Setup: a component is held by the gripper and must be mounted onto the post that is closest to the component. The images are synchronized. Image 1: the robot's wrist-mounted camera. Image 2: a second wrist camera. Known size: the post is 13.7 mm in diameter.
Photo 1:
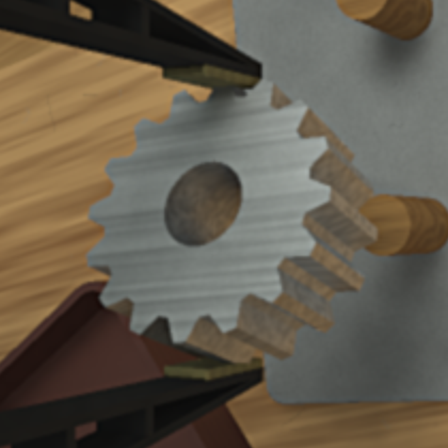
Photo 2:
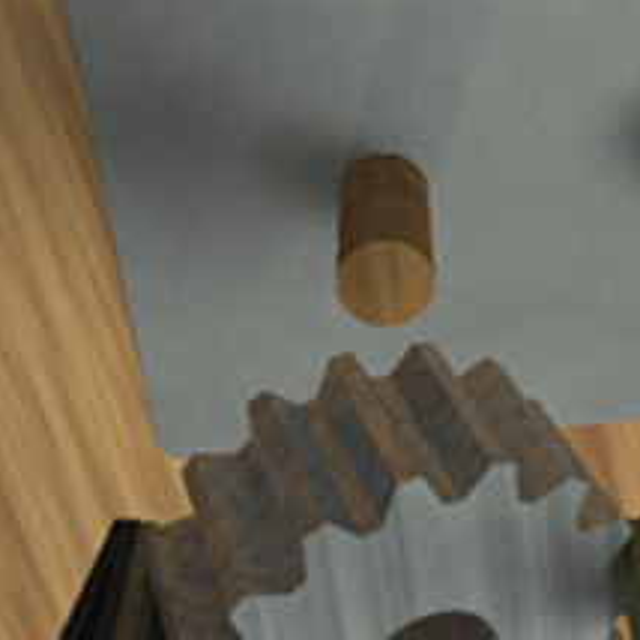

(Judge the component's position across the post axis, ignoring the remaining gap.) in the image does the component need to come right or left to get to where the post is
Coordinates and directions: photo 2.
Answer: right

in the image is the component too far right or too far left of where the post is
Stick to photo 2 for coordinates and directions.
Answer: too far left

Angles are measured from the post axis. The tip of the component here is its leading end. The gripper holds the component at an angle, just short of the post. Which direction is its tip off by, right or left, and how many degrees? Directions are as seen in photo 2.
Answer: Left, 21 degrees

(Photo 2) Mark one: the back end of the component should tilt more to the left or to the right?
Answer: left

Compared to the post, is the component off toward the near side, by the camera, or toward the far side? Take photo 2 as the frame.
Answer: Toward the near side, 1.4 mm.

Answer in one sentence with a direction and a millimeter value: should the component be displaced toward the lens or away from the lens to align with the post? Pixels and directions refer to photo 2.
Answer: It should be displaced 1.4 mm away from the lens.

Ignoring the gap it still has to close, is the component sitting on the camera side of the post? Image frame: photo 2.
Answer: Yes
